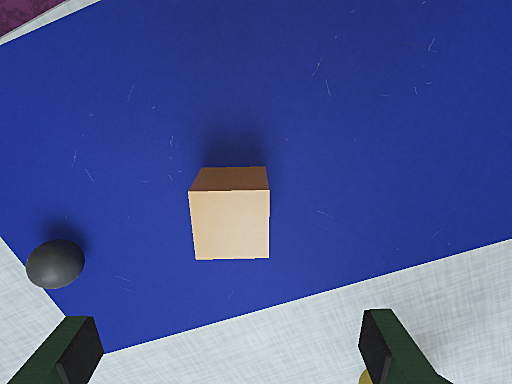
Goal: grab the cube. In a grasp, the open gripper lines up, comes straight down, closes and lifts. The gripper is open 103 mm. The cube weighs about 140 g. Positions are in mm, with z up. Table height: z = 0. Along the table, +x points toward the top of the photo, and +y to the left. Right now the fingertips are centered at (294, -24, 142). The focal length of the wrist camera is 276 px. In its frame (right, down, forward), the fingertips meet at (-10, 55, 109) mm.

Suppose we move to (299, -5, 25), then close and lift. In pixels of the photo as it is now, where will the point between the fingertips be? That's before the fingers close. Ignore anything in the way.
(216, 200)

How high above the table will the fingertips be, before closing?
25 mm

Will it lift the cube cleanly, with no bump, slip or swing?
Yes

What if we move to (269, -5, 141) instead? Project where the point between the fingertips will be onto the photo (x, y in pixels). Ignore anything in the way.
(189, 374)

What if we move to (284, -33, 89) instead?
(252, 267)

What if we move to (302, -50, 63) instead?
(278, 219)

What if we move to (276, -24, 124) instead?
(233, 327)

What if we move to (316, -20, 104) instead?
(226, 232)

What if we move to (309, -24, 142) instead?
(229, 302)

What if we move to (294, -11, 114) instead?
(208, 283)

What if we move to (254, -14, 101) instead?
(220, 323)
